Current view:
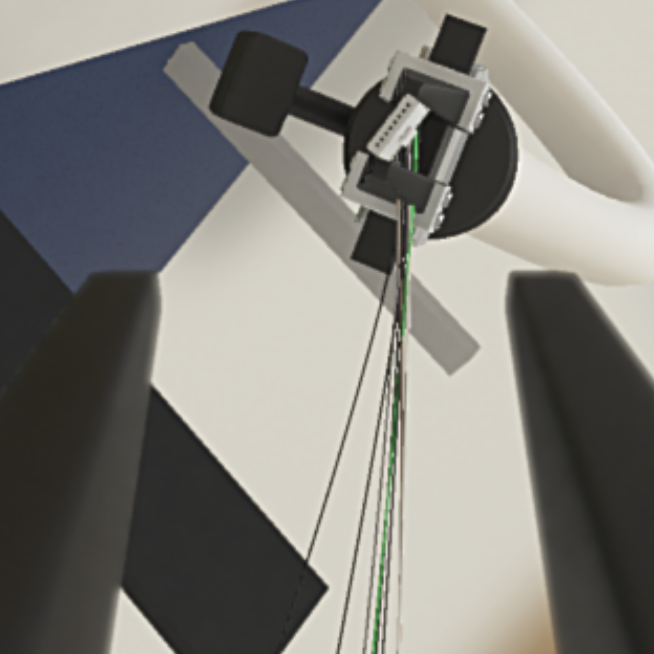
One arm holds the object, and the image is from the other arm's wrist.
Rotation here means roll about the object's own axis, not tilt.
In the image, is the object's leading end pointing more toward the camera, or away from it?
toward
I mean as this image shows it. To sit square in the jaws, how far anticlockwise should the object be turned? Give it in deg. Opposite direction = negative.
16
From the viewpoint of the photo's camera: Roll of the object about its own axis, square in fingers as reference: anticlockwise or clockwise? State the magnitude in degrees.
clockwise, 16°
